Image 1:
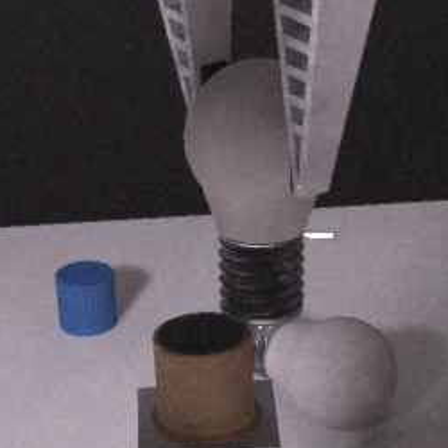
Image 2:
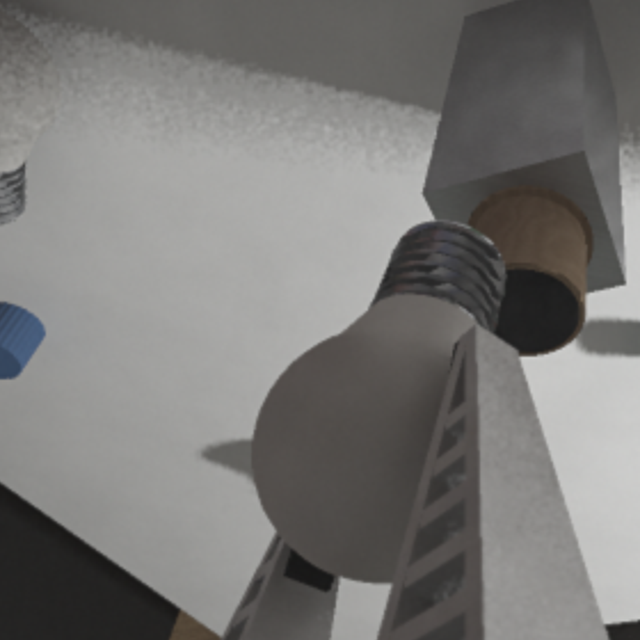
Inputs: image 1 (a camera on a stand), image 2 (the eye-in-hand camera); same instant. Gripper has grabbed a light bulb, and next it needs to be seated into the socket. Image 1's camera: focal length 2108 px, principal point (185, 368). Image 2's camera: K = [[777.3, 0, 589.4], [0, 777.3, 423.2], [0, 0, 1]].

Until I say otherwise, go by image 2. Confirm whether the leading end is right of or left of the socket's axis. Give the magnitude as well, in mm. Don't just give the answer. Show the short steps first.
Leading end at (451, 266), socket at (524, 313)
Gap along the axis ≈ 1.2 mm
Pushed straight in, it lands at (451, 263)
Its miss has a component of 78.1 px left
Scale that way ≈ 4.37 px/mm
Offset = 78.1 / 4.37 = 17.9 mm
Final answer: left, 17.9 mm

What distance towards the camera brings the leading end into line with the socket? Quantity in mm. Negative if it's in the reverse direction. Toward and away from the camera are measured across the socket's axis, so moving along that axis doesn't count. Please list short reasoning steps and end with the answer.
Image 2: leading end at (451, 266), socket at (524, 313)
Image 1: leading end at (261, 310), socket at (201, 333)
Let g be the gap along the axis, d the offset away from image 2's camera, and s the offset to the right in image 2
s ≈ -17.9 mm
In image 2 it looks -8.9 mm out along the axis: 0.66 g + 0.75 d + 0.05 s = -8.9
In image 1 it looks 18.4 mm across the axis (right is positive): -0.89 d - 0.45 s = 18.4
Solving: g = 1.1 mm, d = -11.6 mm
Final answer: -11.6

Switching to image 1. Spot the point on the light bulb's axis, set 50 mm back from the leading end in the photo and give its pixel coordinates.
(261, 150)

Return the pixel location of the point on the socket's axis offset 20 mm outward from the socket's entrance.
(198, 273)

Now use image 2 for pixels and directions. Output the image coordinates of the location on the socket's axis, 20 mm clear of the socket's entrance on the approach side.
(520, 373)

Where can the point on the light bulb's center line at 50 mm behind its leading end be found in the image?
(395, 435)

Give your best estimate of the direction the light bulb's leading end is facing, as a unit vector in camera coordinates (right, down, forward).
[0.08, -0.74, 0.67]

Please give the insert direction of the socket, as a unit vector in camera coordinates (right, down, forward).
[-0.01, -0.76, 0.65]

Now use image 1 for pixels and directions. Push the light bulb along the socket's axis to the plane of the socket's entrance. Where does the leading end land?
(262, 313)
